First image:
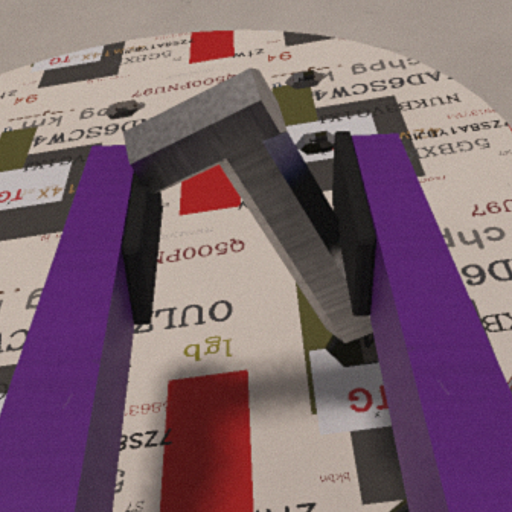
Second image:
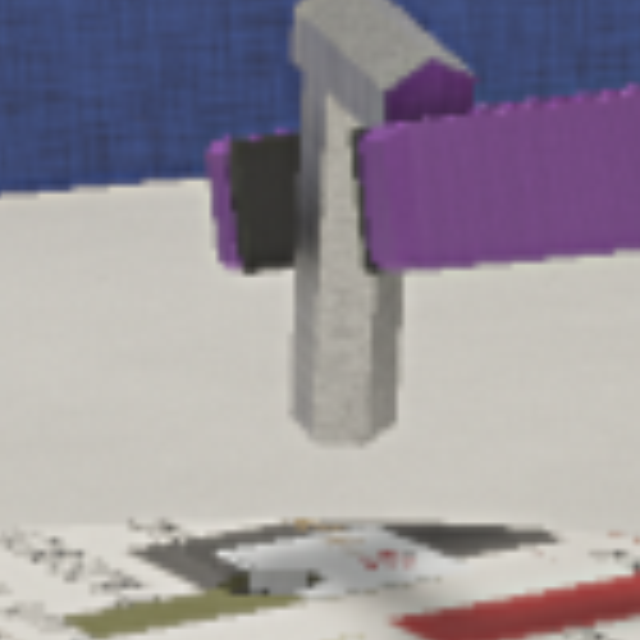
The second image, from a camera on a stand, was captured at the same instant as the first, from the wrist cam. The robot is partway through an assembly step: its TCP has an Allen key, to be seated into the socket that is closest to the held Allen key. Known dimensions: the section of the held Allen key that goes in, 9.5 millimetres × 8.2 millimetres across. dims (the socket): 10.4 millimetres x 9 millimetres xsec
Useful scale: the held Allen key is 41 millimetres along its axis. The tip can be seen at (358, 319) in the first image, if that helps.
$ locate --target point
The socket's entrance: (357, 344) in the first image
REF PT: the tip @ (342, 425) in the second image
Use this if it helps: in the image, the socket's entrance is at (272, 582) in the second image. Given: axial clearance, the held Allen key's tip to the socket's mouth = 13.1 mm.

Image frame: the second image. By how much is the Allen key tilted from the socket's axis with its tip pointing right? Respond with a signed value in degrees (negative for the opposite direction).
-5

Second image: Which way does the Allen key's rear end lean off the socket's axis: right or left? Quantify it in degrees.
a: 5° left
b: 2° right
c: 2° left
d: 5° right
d

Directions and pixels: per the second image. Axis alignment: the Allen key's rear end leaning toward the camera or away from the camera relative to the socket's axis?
Toward

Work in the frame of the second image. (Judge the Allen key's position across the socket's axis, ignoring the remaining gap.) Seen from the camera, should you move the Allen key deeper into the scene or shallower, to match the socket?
Shallower

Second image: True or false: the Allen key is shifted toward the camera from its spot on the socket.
False
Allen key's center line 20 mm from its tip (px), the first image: (295, 217)
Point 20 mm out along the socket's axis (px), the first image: (345, 247)
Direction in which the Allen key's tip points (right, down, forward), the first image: [0.48, 0.74, 0.48]
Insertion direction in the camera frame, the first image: [0.17, 0.80, 0.57]
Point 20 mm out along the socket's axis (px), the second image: (257, 361)
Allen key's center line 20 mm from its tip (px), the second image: (352, 223)
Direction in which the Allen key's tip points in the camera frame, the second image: [-0.06, 0.85, 0.53]
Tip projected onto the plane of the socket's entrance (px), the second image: (351, 567)
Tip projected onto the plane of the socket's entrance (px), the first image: (366, 381)

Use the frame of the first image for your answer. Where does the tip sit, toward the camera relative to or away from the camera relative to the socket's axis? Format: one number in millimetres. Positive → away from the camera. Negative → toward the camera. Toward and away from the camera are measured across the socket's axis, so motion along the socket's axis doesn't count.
-7.9

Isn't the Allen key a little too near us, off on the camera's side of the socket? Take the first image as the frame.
Yes
